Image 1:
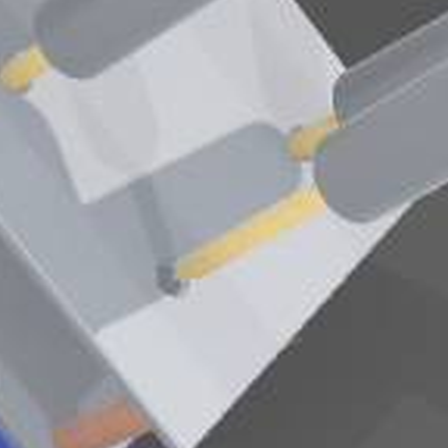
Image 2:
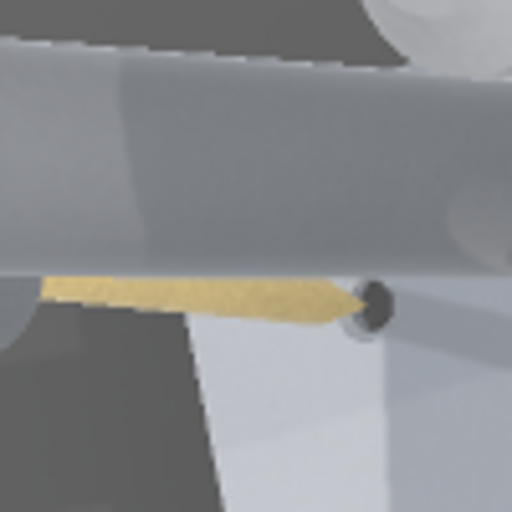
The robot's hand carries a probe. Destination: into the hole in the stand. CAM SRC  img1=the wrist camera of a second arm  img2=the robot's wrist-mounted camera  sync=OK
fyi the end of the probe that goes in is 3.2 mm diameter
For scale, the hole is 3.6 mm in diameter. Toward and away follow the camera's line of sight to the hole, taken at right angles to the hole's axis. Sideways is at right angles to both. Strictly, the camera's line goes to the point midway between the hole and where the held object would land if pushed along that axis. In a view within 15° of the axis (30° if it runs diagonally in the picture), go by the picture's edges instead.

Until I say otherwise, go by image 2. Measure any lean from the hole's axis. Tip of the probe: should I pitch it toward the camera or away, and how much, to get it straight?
Toward, 2°
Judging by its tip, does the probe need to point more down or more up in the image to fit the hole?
up
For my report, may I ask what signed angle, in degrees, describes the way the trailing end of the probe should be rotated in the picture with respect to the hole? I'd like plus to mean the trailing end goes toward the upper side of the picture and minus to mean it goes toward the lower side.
-4°
